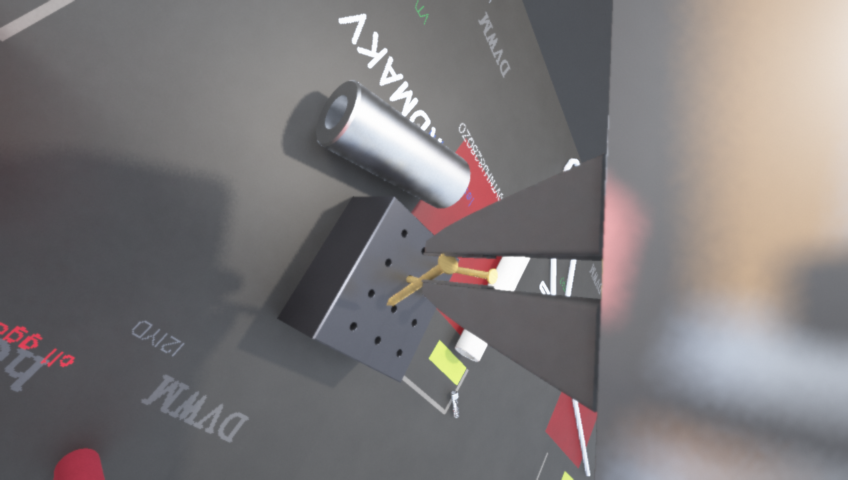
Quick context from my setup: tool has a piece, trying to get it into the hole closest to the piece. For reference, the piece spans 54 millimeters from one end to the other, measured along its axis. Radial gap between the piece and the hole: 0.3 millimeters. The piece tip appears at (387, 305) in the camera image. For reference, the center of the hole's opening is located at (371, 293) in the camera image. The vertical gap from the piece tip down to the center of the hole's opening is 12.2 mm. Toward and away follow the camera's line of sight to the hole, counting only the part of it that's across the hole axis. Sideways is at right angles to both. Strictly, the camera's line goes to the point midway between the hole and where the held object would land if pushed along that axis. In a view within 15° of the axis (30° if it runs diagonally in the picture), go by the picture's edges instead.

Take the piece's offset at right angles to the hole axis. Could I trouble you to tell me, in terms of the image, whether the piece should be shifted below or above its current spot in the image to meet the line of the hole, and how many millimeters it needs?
Above, 2.8 mm

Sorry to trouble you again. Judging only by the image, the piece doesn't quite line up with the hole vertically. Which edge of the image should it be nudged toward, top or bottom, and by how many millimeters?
Top, 2.8 mm

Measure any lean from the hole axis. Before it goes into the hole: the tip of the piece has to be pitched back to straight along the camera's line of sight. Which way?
Toward the lens

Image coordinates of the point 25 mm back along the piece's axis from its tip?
(411, 288)

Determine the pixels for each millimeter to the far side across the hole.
1.6

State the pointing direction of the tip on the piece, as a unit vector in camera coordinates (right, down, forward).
[-0.47, 0.40, 0.79]

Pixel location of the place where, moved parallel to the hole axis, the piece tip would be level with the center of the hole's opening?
(371, 299)
